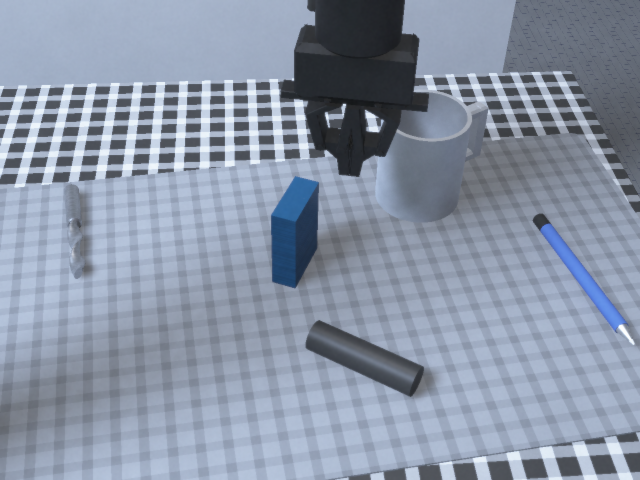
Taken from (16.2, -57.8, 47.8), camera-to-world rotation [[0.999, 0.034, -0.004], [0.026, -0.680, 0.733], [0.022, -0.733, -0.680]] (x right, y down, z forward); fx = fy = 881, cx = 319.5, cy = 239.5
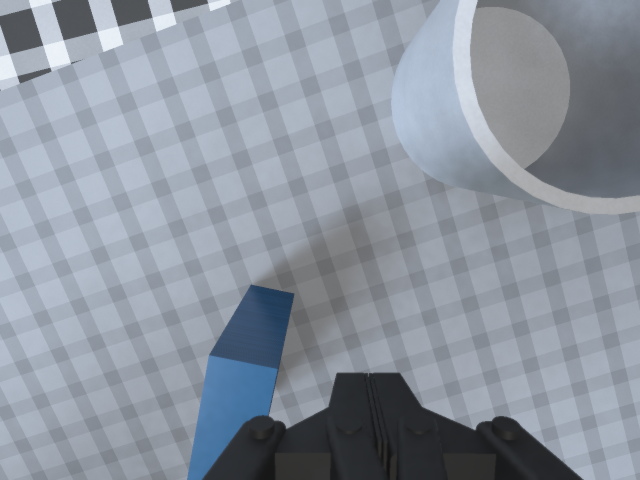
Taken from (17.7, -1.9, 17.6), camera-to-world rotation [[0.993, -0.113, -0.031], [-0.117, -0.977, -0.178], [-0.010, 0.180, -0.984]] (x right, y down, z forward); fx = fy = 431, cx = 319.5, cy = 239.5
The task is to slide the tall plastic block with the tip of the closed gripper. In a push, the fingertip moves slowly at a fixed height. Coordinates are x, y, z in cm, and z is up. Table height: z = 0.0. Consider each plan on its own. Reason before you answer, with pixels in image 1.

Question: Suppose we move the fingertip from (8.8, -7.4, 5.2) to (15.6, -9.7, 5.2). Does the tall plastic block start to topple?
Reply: Center of mass: (295, 232)
Path: (225, 196) to (316, 220)
The push is 5.2 cm up, and the edge of the base is 0.9 cm past the center of mass.
Tipping takes table friction over about 0.2, and most tables have more.
Answer: Yes.

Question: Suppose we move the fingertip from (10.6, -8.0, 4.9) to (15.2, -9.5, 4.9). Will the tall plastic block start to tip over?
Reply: Center of mass: (295, 232)
Path: (248, 205) to (309, 221)
The push is 4.9 cm up, and the edge of the base is 0.9 cm past the center of mass.
Tipping takes table friction over about 0.2, and most tables have more.
Answer: Yes.
